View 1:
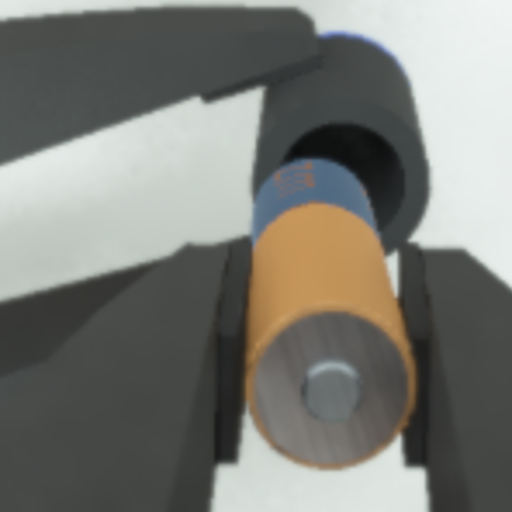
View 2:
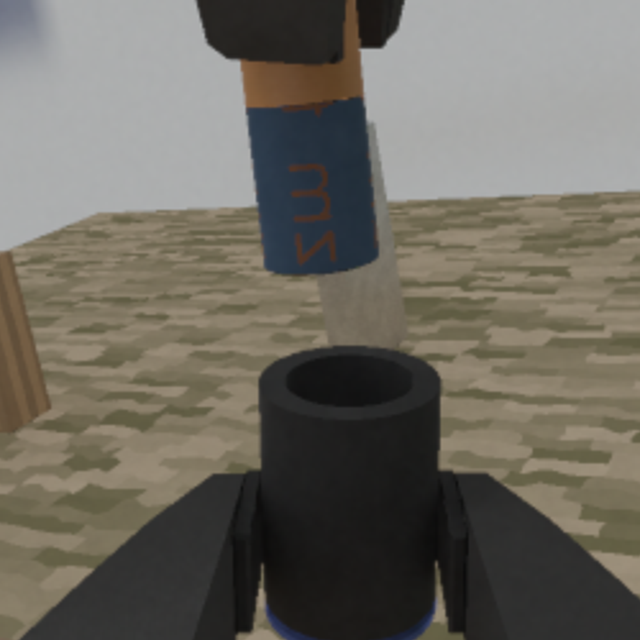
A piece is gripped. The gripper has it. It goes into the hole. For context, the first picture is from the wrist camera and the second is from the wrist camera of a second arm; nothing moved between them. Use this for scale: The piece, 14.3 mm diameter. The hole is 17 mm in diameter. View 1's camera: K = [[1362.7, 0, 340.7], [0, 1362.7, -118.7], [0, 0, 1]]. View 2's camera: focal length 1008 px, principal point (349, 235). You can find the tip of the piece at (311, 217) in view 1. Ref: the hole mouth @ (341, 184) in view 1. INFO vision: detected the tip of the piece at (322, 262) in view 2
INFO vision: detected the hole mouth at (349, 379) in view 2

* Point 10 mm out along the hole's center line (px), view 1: (342, 213)
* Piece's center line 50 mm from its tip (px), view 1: (331, 388)
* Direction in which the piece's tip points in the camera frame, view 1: [-0.05, -0.04, 1.00]
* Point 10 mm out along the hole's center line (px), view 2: (349, 307)
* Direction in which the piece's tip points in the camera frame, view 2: [0.10, 0.98, 0.19]
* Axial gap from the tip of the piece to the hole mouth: 16.8 mm
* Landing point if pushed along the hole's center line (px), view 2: (323, 388)
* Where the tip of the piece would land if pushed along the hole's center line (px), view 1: (312, 167)
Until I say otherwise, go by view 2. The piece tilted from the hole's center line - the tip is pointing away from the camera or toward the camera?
Toward
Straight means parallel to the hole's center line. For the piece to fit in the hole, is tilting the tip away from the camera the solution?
Yes
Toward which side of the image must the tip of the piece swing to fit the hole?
Left
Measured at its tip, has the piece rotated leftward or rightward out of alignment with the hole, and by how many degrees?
Rightward, 5.4°
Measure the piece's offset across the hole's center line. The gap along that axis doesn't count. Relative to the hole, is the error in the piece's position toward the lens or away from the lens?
Toward the lens
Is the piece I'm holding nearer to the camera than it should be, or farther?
It's nearer than it should be.
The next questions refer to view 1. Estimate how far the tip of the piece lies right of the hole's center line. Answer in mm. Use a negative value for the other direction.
-3.8
